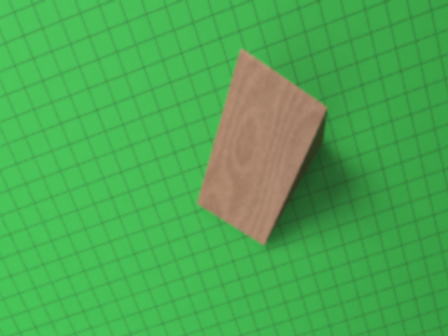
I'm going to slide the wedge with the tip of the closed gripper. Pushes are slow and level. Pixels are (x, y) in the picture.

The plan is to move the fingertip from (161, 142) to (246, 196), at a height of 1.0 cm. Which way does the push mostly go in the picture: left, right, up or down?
right

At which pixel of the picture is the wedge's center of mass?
(265, 148)

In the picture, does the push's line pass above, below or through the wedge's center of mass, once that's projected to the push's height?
Below it

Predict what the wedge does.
It slides, and turns counterclockwise by about 35° (seen from above).
